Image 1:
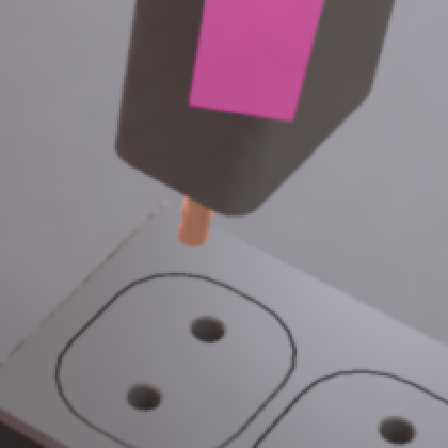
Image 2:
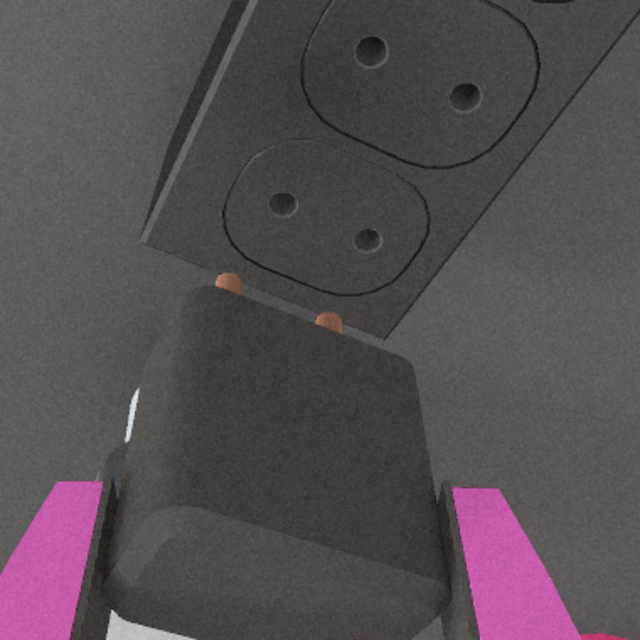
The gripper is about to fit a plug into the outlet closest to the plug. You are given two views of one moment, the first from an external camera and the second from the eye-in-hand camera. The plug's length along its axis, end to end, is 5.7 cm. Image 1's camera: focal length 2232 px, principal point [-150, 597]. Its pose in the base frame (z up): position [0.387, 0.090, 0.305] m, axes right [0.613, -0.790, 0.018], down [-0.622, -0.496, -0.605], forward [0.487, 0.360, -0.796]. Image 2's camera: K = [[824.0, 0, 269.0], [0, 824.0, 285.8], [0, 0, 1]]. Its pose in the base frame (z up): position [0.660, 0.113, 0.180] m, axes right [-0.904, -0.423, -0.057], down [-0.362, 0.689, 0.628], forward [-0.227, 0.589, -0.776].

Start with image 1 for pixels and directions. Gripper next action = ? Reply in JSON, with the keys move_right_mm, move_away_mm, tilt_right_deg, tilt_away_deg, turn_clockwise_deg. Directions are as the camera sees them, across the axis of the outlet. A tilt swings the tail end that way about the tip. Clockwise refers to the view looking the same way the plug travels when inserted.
{"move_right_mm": -2.8, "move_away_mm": -7.9, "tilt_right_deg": 0, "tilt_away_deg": 2, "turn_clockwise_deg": -1}
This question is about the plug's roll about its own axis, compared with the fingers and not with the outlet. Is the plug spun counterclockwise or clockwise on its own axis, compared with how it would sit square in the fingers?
clockwise
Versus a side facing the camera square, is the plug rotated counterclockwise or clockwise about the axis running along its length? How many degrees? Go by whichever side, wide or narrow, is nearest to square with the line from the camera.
clockwise, 25 deg
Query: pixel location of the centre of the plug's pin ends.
[226, 203]
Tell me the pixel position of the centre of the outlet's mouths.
[176, 362]
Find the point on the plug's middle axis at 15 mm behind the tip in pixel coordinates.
[241, 129]
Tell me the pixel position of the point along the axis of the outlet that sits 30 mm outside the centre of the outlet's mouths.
[203, 225]
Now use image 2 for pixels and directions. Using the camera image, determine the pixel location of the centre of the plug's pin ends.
[279, 300]
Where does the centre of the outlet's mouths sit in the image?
[325, 223]
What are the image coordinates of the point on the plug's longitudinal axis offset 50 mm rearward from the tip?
[276, 559]
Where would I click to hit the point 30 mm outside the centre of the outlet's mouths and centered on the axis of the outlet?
[325, 323]
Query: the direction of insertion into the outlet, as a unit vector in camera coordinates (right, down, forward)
[0.06, -0.63, 0.78]
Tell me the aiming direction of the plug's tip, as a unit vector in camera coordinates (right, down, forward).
[0.02, -0.63, 0.78]
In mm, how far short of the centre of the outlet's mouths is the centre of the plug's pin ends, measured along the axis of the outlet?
28 mm
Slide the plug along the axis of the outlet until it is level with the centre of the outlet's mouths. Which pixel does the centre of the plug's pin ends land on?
[286, 209]
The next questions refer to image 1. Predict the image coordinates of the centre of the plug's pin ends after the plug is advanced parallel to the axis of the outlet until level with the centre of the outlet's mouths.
[200, 331]
